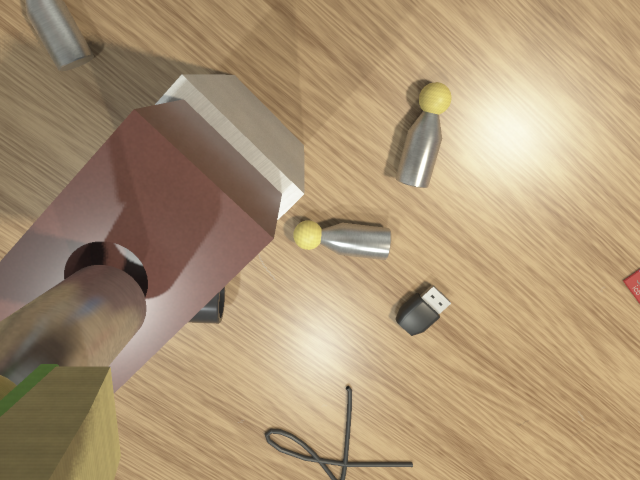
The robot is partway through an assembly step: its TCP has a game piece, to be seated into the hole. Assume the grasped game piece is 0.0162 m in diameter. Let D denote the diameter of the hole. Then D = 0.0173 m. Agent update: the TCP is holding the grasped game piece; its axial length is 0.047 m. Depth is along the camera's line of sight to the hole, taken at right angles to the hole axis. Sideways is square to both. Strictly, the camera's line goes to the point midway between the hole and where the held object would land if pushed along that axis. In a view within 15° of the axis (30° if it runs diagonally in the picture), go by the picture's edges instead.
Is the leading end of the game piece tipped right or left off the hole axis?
right

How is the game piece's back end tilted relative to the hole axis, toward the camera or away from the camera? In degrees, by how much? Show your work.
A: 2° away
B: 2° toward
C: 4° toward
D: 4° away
If it were straight, the game piece would be seen about 33° from end-on
It's seen about 31° from end-on
Its back end leans 33 - 31 = 2° toward the camera, so its leading end points away from the camera
Answer: B
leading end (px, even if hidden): [105, 304]
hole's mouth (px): [106, 280]
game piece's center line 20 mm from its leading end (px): [50, 352]
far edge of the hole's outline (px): [81, 307]
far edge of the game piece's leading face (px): [81, 329]
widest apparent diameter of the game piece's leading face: 81 px
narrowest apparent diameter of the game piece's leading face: 71 px
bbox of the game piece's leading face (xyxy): [65, 266, 144, 339]
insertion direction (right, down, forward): [-0.03, -0.32, 0.95]
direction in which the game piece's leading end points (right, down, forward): [0.00, -0.25, 0.97]
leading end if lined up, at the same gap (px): [88, 298]
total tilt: 4°
